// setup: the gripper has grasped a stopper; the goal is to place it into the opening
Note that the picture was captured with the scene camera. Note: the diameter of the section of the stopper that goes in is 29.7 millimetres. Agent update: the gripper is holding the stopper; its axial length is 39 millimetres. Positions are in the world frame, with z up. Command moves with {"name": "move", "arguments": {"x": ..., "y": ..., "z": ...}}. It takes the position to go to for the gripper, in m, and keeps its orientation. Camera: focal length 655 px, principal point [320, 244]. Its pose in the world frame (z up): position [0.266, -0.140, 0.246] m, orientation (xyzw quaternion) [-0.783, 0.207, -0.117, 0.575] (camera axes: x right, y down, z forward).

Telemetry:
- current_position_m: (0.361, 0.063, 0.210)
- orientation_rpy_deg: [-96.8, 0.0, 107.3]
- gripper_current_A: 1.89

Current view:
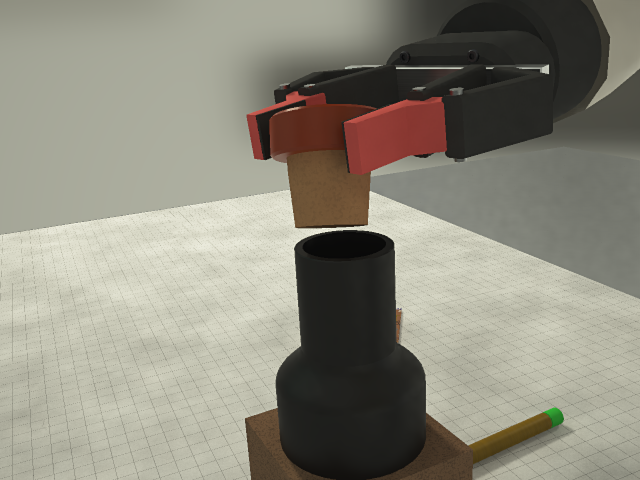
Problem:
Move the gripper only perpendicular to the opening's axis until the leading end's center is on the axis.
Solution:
{"name": "move", "arguments": {"x": 0.365, "y": 0.061, "z": 0.210}}
